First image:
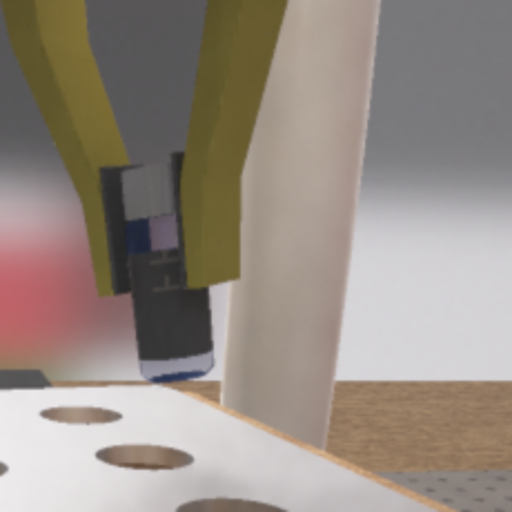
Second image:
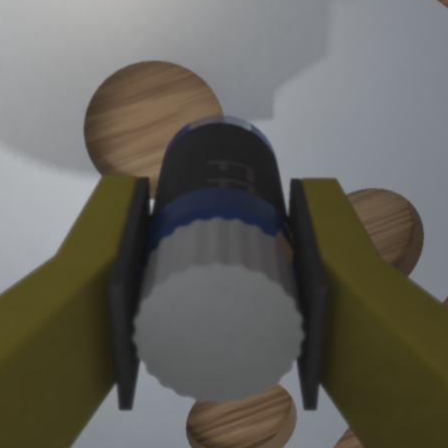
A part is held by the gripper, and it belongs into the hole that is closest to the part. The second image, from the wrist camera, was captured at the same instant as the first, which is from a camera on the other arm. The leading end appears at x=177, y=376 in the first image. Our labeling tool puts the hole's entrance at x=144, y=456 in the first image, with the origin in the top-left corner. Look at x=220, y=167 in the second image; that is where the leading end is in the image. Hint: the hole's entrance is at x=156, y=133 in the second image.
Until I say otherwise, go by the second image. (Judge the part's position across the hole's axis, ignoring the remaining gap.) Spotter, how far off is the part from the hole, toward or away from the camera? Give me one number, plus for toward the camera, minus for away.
-3.7 mm

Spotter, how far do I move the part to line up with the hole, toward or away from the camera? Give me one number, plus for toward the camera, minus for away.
+3.7 mm
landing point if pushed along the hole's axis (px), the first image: x=171, y=463

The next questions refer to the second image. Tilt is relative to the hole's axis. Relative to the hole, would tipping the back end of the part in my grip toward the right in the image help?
Yes

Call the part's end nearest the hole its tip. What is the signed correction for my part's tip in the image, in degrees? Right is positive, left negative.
-10°
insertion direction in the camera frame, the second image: [-0.18, -0.42, 0.89]
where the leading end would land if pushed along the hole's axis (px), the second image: x=202, y=133

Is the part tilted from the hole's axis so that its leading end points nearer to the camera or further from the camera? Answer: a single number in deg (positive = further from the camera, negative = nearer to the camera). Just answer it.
-1
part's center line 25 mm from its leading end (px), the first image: x=169, y=286
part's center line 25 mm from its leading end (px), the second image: x=219, y=225
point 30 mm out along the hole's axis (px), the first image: x=150, y=357
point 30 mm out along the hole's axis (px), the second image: x=166, y=174
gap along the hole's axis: 25.9 mm

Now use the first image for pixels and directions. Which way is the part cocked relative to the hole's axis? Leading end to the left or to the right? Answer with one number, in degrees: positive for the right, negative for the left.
10

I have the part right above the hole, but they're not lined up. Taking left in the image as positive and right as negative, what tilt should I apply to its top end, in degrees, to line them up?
-10°
